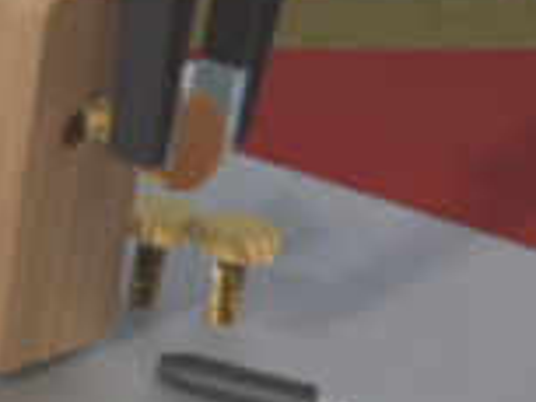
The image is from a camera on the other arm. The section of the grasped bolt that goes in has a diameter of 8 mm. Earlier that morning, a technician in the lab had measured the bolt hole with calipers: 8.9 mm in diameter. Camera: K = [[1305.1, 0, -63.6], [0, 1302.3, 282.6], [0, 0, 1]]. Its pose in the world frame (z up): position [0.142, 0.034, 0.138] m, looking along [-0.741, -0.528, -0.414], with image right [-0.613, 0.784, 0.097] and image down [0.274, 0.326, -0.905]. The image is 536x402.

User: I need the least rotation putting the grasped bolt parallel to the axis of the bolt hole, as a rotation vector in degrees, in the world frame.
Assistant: [-7, 1, 8]

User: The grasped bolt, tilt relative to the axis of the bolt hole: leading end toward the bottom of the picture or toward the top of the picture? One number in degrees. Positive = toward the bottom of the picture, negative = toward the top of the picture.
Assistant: 4

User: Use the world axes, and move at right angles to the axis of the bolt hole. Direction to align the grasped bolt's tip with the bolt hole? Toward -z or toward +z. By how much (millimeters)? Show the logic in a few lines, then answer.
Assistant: Move toward the bottom of the picture ≈ 3.9 mm, along [0.36, -0.06, -0.93]
Move further from the camera ≈ -1.7 mm, along [-0.92, 0.15, -0.36]
z: 3.9 × -0.93 + -1.7 × -0.36 = -3.0 mm
Answer: 3.0 mm -z

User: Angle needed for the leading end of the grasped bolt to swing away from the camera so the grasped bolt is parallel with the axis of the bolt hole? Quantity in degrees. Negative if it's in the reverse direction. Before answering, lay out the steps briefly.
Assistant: If it were straight, the grasped bolt would be seen about 54° from end-on
It's seen about 44° from end-on
Its tail end leans 54 - 44 = 10° nearer to the camera, so its leading end points further from the camera
Answer: -10

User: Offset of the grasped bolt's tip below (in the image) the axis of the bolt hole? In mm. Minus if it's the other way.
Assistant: -3.9
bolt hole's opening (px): (78, 131)
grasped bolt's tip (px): (99, 119)
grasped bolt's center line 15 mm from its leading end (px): (150, 133)
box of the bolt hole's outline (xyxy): [63, 110, 92, 152]
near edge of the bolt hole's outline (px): (66, 127)
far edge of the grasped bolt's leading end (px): (112, 123)
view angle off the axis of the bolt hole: 53°
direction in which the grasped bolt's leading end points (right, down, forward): [-0.57, -0.28, 0.77]
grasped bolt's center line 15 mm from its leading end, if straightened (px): (156, 140)
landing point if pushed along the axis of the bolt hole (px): (89, 115)
